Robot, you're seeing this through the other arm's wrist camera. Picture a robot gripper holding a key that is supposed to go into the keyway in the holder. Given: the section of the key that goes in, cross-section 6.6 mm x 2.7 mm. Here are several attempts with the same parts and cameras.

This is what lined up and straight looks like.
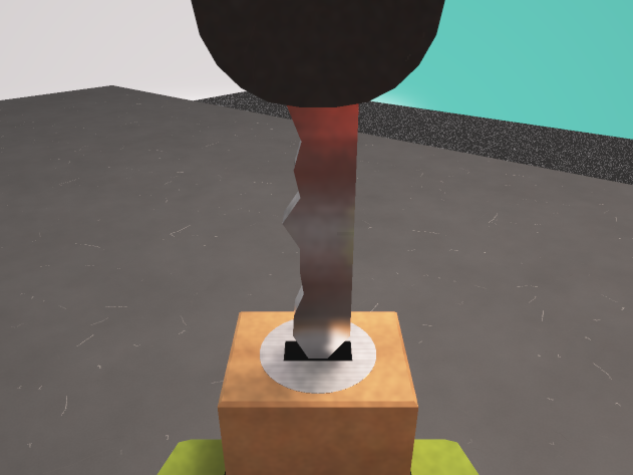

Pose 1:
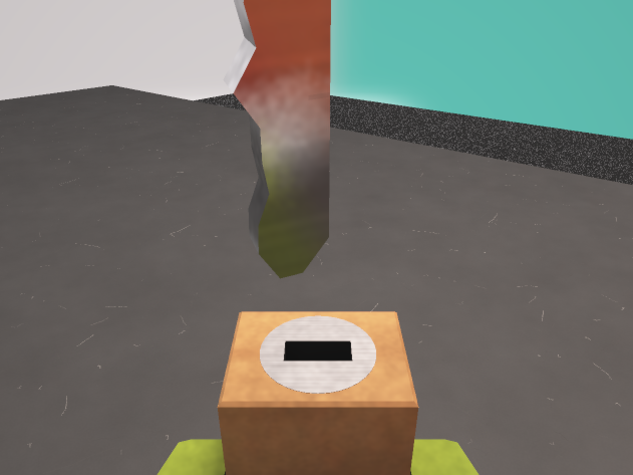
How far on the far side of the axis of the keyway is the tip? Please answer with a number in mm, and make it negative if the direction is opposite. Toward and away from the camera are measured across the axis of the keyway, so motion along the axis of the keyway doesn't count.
-6.0
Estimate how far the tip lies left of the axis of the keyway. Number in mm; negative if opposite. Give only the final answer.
2.9
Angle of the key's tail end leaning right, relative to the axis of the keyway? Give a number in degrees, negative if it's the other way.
-1
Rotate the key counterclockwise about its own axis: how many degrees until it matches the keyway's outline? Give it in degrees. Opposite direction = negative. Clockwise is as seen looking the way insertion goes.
-22

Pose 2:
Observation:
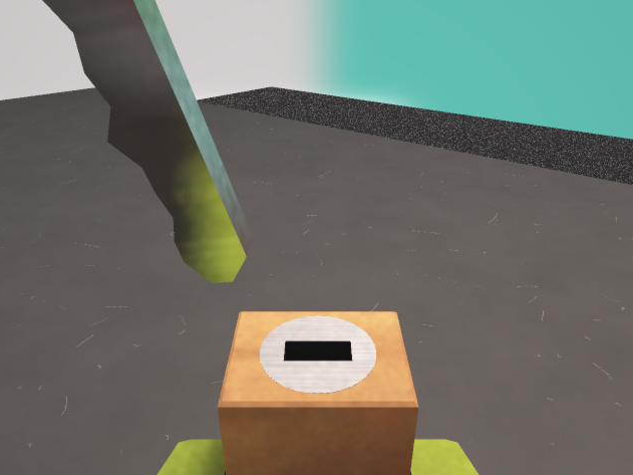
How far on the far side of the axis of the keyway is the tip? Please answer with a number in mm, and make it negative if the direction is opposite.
-1.3
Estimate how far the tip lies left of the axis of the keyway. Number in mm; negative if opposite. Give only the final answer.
8.9
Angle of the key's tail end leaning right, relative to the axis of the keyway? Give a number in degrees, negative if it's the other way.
-14
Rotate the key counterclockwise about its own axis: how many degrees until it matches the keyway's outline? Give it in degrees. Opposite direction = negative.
7

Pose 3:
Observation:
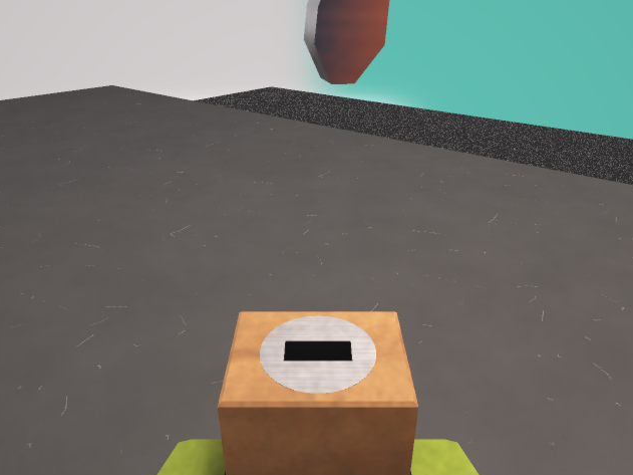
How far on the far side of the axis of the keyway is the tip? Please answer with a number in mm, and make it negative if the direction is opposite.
0.1
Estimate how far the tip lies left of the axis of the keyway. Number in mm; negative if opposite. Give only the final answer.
-1.6
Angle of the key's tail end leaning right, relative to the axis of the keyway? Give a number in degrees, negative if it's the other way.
3
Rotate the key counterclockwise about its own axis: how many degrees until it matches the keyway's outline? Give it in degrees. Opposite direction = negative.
-18

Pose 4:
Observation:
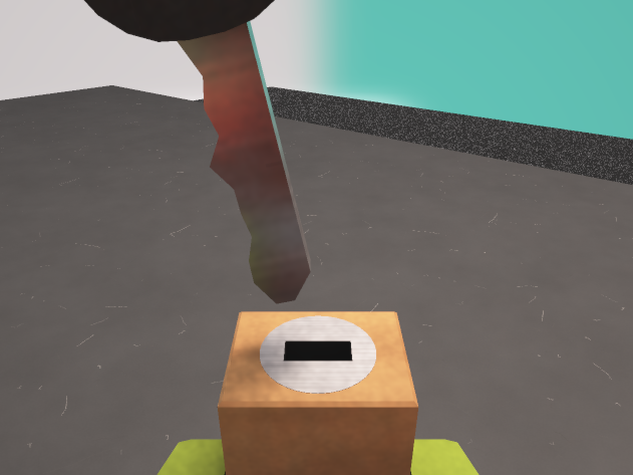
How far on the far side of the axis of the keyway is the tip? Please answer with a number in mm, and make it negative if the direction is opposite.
2.3
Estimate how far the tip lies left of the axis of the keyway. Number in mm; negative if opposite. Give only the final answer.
3.3
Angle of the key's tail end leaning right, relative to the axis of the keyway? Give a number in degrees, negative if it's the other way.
-12
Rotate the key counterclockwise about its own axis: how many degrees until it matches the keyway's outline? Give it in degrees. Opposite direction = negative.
-1

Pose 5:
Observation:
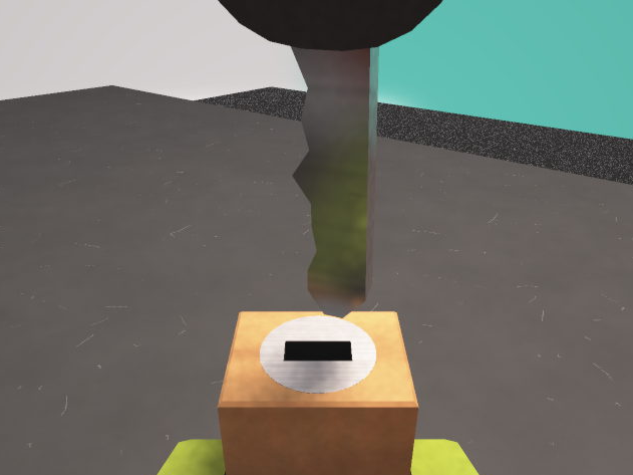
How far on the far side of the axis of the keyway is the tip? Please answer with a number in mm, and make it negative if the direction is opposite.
0.2
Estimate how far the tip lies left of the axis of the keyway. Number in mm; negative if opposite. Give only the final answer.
-2.0
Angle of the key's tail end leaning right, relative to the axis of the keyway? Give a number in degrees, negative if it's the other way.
-2
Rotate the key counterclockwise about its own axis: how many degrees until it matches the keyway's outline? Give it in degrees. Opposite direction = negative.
19

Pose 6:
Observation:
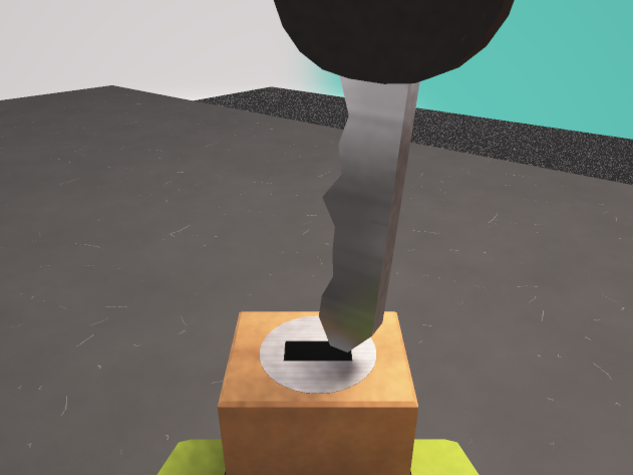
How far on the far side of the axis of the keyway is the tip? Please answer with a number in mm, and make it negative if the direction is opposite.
-1.1
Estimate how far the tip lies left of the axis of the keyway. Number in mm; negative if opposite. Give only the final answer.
-2.8
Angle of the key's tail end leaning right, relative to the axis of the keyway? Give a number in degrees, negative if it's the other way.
4
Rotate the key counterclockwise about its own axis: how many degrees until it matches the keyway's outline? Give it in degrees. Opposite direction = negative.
29

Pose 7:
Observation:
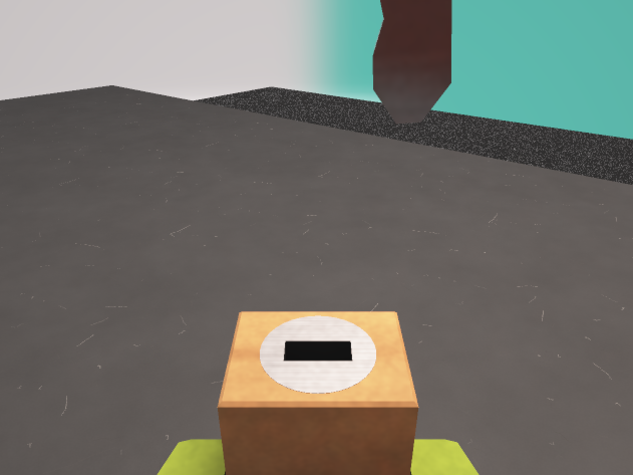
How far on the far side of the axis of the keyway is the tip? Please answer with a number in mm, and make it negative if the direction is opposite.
-0.5
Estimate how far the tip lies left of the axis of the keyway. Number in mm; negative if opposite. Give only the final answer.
-7.6
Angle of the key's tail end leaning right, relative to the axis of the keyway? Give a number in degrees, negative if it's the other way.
-8
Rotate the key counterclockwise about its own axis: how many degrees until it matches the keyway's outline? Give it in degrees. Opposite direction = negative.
10
